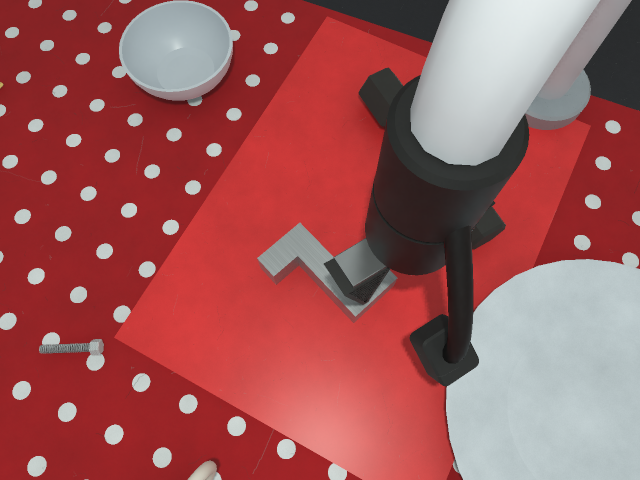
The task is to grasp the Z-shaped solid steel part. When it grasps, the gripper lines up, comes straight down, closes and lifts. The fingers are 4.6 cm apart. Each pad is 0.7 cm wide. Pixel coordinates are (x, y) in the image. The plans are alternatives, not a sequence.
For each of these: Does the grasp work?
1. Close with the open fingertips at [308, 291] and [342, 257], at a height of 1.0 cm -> Yes
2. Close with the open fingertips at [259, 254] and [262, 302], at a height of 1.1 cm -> No
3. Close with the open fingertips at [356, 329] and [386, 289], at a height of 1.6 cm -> No
